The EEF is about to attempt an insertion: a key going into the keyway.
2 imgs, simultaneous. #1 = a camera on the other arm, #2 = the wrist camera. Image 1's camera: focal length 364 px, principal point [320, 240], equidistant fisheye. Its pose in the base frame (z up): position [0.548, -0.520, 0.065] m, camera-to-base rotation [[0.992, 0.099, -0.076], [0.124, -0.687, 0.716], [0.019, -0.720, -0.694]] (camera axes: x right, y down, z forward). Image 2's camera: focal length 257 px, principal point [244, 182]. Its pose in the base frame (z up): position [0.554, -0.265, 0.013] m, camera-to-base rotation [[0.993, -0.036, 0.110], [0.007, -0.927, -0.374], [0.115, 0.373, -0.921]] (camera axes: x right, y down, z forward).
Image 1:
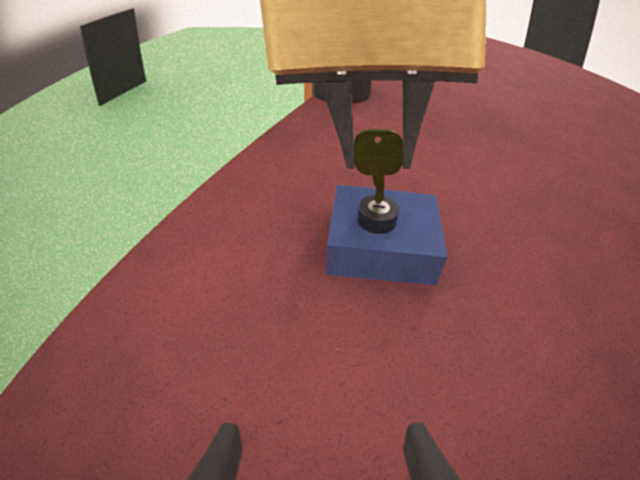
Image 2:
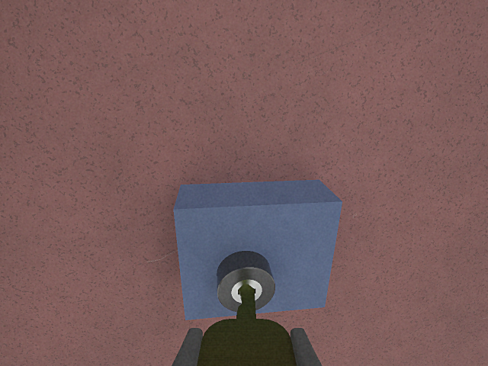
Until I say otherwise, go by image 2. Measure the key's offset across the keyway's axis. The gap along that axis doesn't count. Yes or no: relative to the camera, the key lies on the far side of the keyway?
No
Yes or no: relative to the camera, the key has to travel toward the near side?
No
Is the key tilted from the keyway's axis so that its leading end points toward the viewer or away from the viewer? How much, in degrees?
away, 8°
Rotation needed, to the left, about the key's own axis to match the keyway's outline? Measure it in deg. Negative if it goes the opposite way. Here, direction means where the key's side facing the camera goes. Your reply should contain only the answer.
0
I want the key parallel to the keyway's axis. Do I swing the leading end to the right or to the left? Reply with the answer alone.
left
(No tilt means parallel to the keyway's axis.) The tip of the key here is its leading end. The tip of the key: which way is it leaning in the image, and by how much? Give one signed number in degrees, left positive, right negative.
-6°
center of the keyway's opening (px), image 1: [379, 206]
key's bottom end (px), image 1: [378, 202]
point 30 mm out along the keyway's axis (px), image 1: [385, 164]
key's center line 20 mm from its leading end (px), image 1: [378, 173]
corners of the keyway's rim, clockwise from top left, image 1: [372, 204], [385, 205], [385, 208], [372, 207]
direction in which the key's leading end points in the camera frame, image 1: [0.08, 0.81, 0.58]
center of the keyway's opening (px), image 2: [246, 291]
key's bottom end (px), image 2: [245, 286]
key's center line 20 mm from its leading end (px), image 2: [246, 324]
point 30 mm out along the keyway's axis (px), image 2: [258, 365]
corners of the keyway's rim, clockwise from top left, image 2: [237, 289], [255, 288], [255, 293], [237, 294]
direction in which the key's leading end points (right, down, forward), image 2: [0.00, -0.25, 0.97]
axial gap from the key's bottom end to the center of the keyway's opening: 0.4 mm
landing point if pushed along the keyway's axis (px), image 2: [245, 285]
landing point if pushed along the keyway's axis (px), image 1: [378, 203]
